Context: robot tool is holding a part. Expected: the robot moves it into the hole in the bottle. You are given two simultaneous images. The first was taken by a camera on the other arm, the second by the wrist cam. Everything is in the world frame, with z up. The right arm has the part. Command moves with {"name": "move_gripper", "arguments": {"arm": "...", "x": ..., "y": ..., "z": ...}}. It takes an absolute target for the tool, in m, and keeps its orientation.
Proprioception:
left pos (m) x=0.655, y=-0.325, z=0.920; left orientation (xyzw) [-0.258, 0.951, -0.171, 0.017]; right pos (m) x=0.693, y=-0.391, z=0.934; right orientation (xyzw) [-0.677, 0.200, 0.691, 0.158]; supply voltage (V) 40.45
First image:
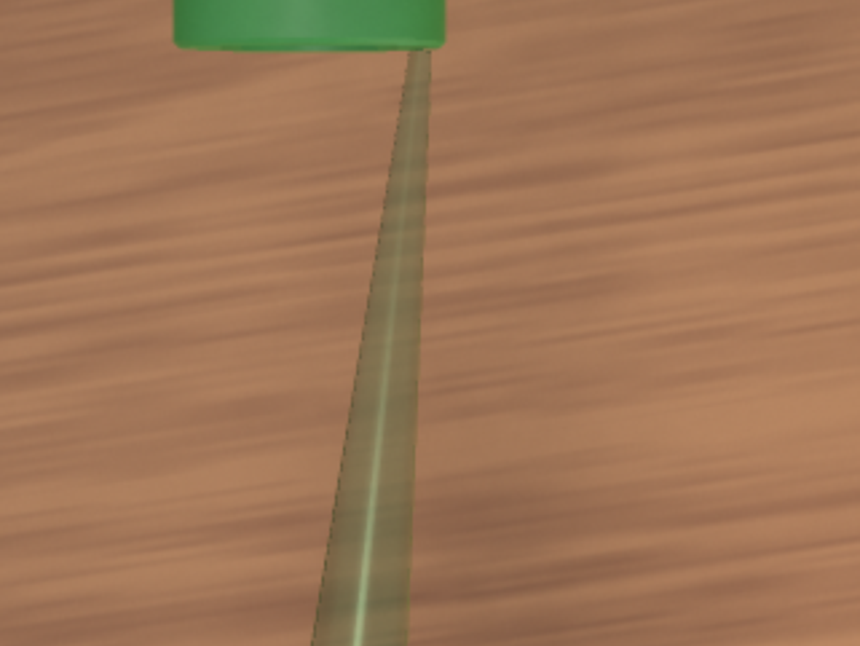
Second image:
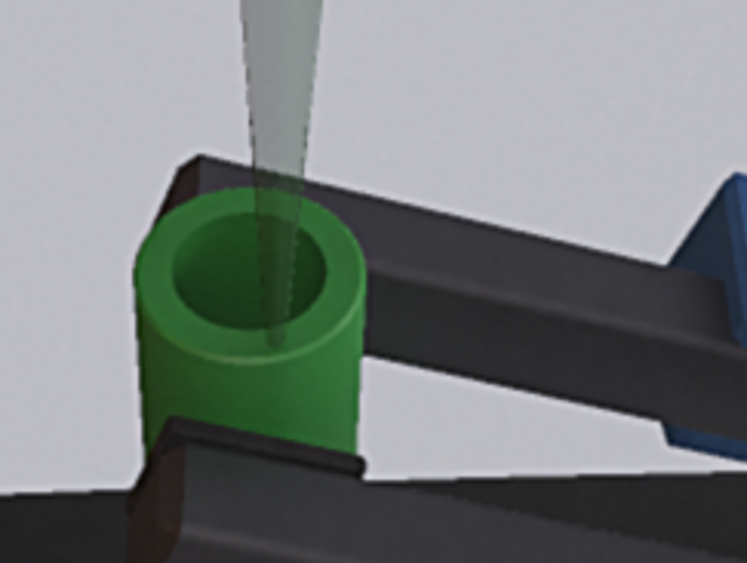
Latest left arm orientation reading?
[-0.258, 0.951, -0.171, 0.017]
